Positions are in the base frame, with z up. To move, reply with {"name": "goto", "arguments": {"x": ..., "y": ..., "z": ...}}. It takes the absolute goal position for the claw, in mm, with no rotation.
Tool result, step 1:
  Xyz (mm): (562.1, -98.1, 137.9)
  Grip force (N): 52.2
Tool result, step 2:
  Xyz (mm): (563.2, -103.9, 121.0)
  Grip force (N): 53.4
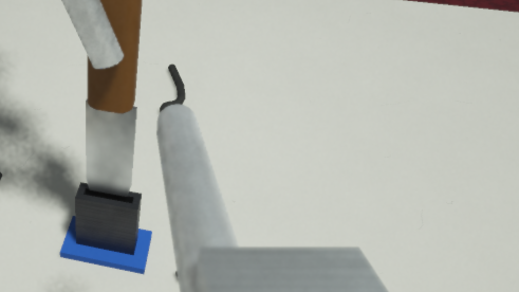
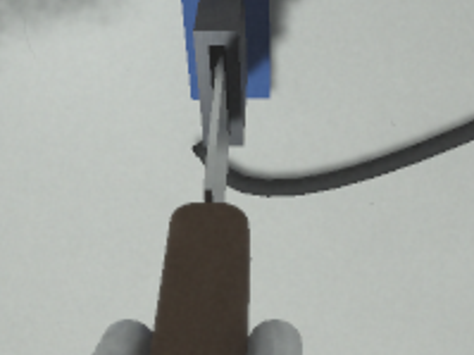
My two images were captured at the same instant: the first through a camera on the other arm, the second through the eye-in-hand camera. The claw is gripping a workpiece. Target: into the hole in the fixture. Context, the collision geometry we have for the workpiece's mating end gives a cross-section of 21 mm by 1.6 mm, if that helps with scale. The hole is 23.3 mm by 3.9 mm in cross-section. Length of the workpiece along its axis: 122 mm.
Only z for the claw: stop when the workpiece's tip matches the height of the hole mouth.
{"name": "goto", "arguments": {"x": 563.2, "y": -103.9, "z": 120.2}}

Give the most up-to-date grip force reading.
53.4 N

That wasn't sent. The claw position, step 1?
(562.1, -98.1, 137.9)
